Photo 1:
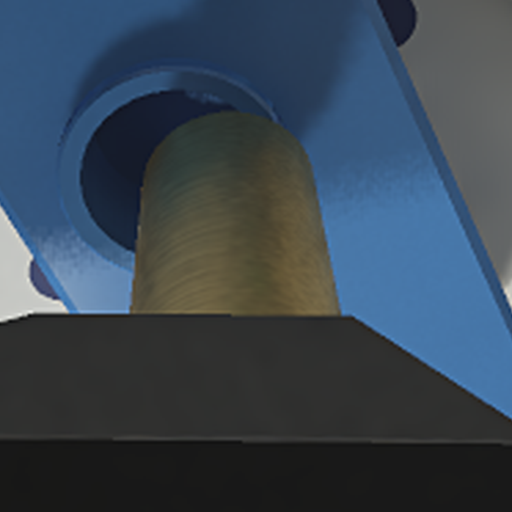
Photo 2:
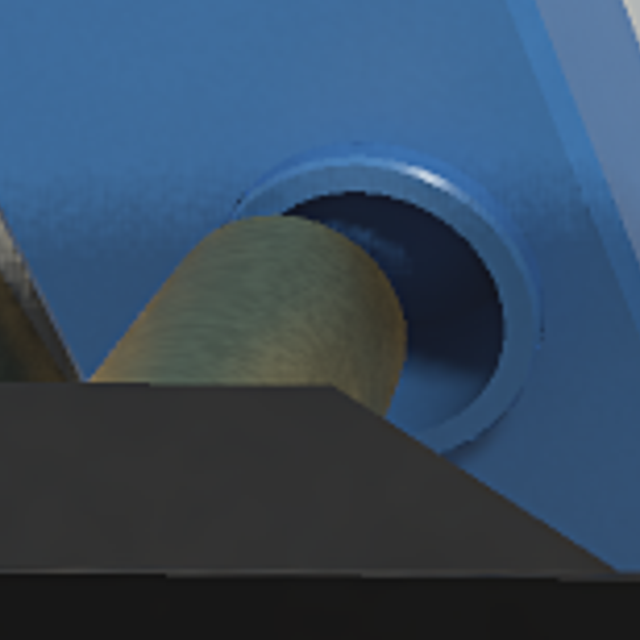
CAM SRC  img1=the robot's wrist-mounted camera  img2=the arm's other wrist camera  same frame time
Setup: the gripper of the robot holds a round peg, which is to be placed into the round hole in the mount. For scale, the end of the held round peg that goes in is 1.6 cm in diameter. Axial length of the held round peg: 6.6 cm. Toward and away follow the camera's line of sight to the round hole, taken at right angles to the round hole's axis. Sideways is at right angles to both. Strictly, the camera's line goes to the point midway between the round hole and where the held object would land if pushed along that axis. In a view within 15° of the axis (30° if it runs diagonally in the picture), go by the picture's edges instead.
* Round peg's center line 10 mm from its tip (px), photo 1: (232, 247)
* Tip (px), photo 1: (229, 187)
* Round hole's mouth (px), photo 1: (176, 177)
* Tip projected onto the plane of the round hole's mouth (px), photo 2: (296, 307)
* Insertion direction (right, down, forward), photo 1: [-0.18, -0.31, 0.93]
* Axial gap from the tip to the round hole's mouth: 3.1 mm
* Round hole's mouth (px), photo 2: (368, 316)
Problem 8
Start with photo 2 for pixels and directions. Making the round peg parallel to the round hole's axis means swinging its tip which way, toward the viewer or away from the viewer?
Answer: Toward
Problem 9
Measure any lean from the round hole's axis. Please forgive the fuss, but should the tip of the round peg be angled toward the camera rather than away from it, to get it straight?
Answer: Yes
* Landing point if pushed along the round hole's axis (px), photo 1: (228, 173)
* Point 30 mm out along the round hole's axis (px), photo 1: (174, 363)
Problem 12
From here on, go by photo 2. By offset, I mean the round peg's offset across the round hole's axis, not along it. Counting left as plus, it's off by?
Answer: 4.6 mm
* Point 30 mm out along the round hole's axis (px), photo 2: (232, 638)
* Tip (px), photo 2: (283, 331)
